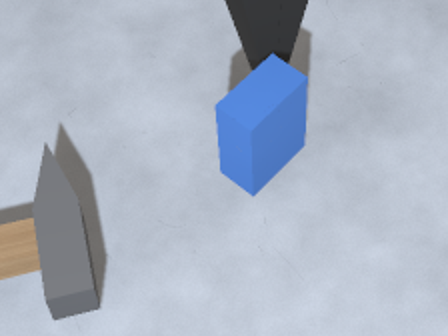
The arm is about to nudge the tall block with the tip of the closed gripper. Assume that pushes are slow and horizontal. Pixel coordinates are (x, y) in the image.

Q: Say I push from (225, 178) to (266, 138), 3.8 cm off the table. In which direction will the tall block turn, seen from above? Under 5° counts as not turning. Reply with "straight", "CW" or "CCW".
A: CCW
